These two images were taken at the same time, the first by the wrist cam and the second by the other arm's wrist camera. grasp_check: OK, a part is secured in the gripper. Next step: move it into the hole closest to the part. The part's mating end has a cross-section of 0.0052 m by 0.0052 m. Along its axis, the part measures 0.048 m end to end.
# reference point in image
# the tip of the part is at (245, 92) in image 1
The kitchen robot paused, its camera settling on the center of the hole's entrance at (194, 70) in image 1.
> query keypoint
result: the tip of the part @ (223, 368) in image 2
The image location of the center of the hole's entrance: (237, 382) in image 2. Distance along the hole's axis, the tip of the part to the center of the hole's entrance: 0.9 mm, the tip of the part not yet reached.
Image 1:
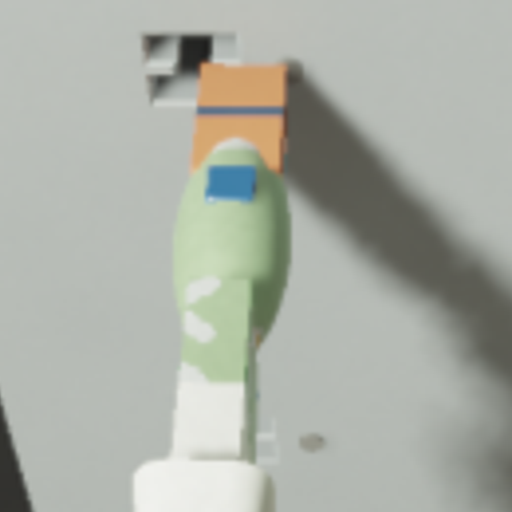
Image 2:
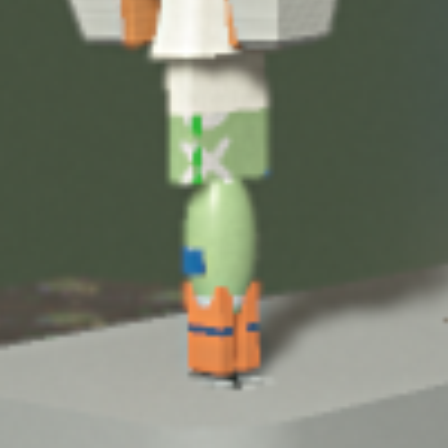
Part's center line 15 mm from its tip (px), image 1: (230, 274)
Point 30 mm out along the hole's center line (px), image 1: (158, 465)
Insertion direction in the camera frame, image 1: [0.00, -0.68, 0.74]
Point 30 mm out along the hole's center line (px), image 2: (227, 88)
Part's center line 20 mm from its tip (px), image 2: (219, 175)
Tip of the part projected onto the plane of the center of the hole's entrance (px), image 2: (224, 377)
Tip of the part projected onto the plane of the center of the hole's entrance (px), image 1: (245, 83)

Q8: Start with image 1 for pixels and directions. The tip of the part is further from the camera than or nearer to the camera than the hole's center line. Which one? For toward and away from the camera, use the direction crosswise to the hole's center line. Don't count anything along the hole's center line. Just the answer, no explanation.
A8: Further

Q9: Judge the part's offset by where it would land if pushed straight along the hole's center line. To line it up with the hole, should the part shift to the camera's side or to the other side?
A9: the camera's side

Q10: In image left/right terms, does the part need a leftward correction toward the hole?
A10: Yes

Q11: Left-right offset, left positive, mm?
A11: -3 mm

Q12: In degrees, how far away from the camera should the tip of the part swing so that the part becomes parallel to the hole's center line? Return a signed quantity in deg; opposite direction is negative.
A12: 0.5

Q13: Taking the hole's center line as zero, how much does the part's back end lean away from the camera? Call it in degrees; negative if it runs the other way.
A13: 0.5

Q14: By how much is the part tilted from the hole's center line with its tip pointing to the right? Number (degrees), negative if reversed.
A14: 0.7
